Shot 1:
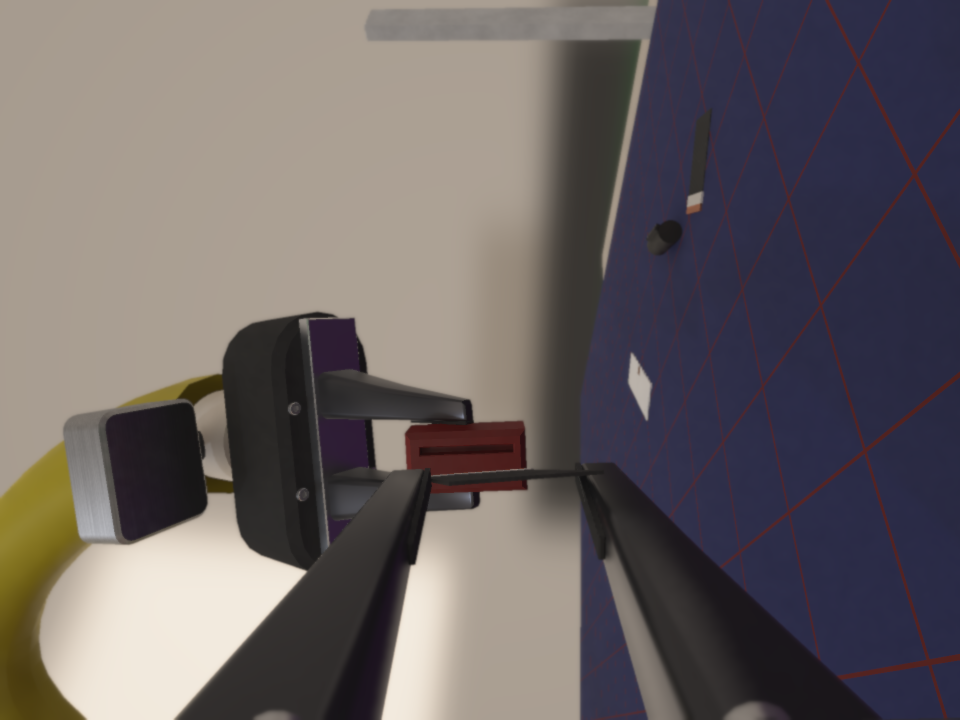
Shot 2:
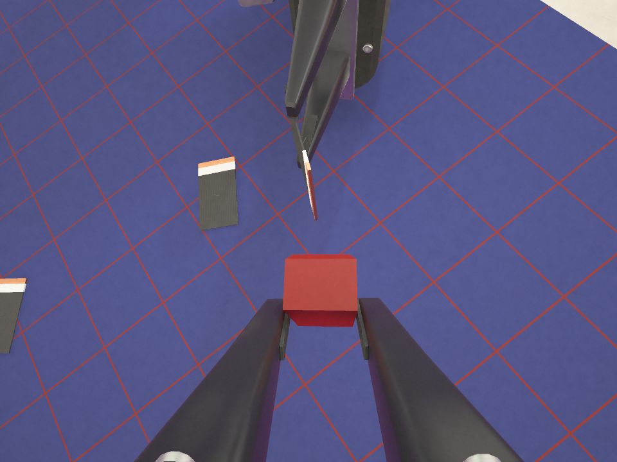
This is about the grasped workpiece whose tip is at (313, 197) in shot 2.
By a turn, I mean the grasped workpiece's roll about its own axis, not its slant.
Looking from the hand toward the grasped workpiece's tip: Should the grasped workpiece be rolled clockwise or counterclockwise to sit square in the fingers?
clockwise
